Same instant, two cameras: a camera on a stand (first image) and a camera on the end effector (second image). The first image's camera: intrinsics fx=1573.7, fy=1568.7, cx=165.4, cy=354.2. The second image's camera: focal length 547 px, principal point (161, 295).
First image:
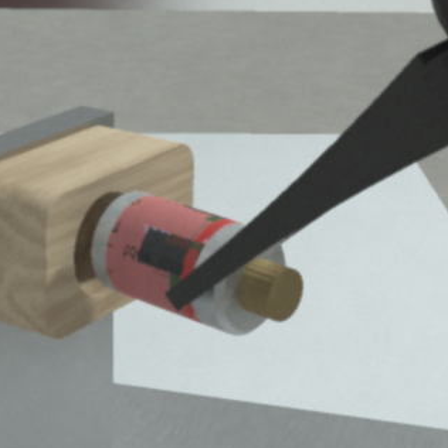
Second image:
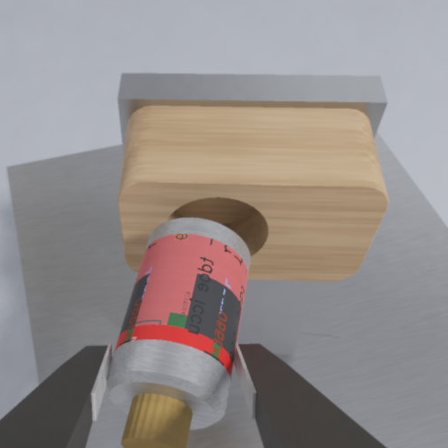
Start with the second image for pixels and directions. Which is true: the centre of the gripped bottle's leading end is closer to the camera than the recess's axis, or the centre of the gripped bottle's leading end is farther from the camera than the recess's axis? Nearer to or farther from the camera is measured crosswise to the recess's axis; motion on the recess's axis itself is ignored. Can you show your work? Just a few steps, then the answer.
The second image: leading end at (199, 248), recess at (215, 234)
The first image: leading end at (124, 239), recess at (106, 244)
Let g be the gap along the axis, d the offset away from the second image's camera, and s the offset to the right in the second image
s ≈ -5.3 mm
In the second image it looks 4.6 mm out along the axis: 0.76 g + 0.65 d + 0.01 s = 4.6
In the first image it looks -2.8 mm across the axis (down is positive): 0.89 d - 0.45 s = -2.8
Solving: g = 11.1 mm, d = -5.8 mm
Answer: Closer
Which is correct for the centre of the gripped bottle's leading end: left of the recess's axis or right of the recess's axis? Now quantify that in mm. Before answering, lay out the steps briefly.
Leading end at (199, 248), recess at (215, 234)
Gap along the axis ≈ 11.1 mm
Pushed straight in, it lands at (199, 222)
Its miss has a component of 15.6 px left
Scale that way ≈ 2.96 px/mm
Offset = 15.6 / 2.96 = 5.3 mm
Answer: 5.3 mm left
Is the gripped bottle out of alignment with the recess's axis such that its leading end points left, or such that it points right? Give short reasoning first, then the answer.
Leading end at (199, 248)
50 mm back along its center line: (166, 388)
If it were straight, that would be at (196, 392)
The difference has a component of 29.8 px left
At about 3.66 px/mm, that's 29.8 / 3.66 = 8.1 mm
Its tail end leans asin(8.1 / 50) = 9° that way, so its leading end points right
Answer: Right
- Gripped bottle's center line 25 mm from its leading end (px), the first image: (180, 259)
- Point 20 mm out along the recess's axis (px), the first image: (156, 256)
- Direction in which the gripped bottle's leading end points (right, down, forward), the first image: [-0.73, -0.29, 0.62]
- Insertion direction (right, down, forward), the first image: [-0.83, -0.24, 0.50]
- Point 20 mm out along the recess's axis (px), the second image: (215, 281)
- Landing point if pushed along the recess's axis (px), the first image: (96, 232)
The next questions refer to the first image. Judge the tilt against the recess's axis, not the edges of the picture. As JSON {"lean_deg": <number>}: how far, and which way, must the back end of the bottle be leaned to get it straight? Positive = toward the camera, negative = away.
{"lean_deg": -9}
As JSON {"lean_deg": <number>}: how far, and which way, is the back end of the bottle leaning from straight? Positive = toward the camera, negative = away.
{"lean_deg": 9}
